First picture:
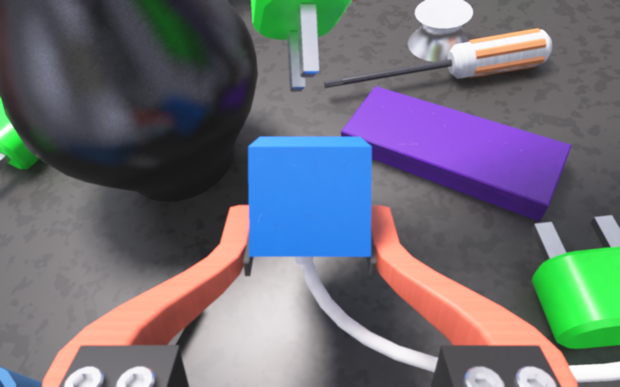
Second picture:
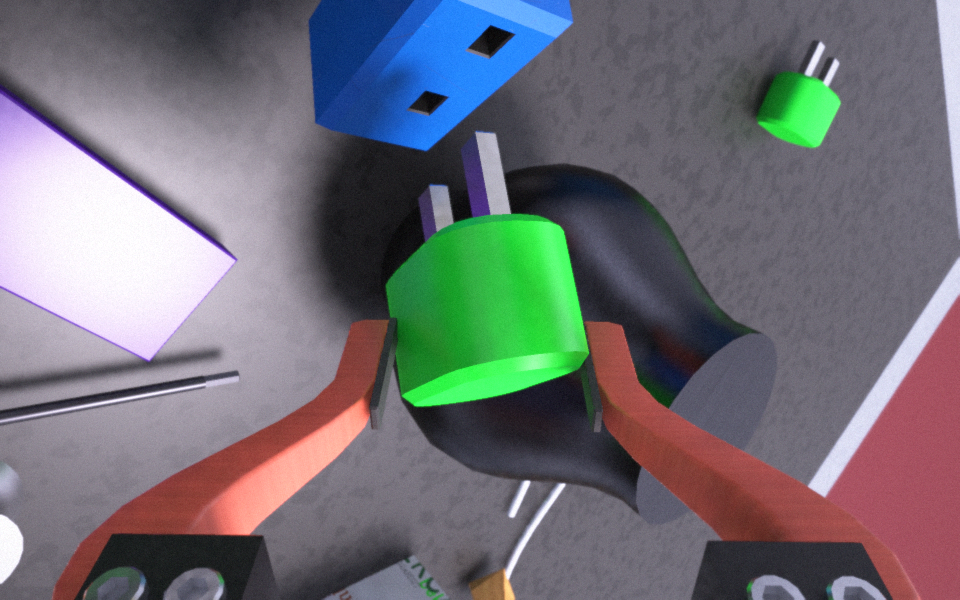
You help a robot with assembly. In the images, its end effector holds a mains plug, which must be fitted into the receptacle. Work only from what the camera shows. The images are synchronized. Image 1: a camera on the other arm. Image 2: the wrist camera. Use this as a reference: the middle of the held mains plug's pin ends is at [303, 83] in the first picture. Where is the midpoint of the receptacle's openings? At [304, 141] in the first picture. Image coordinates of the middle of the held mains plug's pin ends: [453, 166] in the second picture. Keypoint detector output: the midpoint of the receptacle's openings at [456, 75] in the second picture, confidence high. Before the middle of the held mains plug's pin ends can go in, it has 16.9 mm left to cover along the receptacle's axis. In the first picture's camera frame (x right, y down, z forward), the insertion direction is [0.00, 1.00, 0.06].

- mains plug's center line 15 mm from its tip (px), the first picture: [300, 30]
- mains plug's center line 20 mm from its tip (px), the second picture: [470, 264]
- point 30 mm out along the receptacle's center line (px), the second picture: [475, 218]
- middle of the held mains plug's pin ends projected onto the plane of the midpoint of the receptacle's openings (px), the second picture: [443, 89]
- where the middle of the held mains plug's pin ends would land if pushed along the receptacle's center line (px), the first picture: [303, 142]

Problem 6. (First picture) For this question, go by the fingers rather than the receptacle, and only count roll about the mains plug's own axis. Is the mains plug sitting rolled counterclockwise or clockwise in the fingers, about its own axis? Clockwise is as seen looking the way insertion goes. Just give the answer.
clockwise

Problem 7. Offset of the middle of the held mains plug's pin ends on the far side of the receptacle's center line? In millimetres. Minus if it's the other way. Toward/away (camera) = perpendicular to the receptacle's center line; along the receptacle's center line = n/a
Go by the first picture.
5

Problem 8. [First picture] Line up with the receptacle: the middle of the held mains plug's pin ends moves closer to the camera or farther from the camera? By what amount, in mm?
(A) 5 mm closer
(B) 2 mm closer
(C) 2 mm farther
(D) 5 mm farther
A

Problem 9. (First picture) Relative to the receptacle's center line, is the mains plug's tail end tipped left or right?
left

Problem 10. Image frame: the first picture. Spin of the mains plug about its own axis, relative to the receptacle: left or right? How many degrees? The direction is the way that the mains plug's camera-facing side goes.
10° right

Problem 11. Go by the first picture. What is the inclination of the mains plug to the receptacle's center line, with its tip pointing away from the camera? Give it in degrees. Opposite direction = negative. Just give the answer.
0

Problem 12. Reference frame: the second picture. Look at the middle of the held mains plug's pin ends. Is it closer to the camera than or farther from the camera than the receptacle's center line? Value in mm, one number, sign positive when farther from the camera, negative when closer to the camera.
4

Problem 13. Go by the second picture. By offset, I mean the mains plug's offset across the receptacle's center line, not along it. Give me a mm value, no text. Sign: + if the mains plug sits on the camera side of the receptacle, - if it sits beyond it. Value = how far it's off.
-4

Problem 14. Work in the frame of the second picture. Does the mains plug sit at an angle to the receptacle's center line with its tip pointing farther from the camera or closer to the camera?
closer

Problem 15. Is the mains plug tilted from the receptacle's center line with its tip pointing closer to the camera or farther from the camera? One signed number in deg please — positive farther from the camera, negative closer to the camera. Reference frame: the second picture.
-2
